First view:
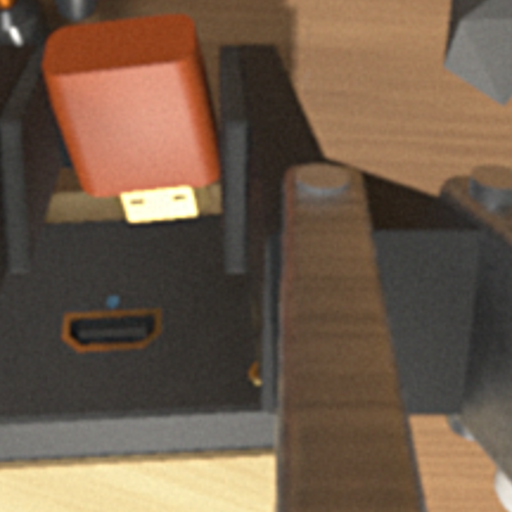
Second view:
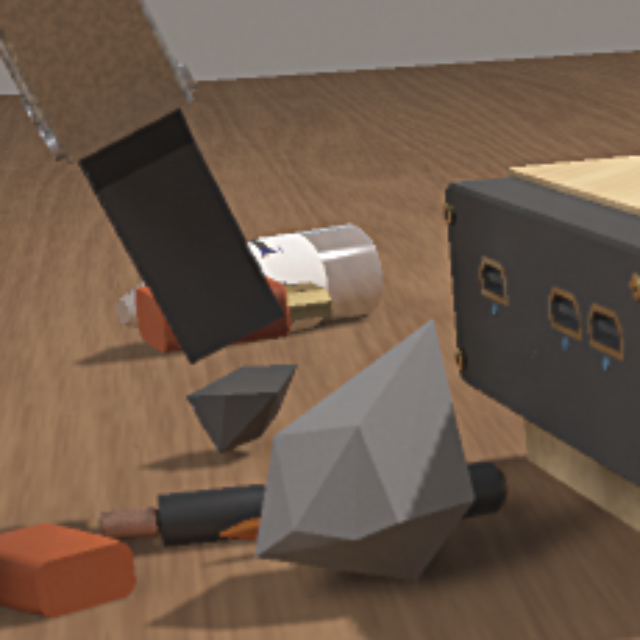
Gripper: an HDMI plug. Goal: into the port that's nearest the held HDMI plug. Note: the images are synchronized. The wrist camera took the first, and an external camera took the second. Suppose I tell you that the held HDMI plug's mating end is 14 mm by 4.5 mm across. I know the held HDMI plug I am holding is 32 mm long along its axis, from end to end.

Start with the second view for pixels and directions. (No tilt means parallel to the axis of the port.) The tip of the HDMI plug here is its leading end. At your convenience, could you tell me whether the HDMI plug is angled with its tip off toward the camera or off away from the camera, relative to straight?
Away

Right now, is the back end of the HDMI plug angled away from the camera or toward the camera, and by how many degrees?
Toward the camera, 5 degrees

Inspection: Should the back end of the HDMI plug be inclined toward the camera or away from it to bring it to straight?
The back end should be inclined 5° away from the camera.

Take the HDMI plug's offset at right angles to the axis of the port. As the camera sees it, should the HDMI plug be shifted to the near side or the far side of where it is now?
the near side

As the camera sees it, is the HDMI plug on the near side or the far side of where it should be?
the far side

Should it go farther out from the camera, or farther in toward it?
Farther in toward the camera, 11.5 mm.
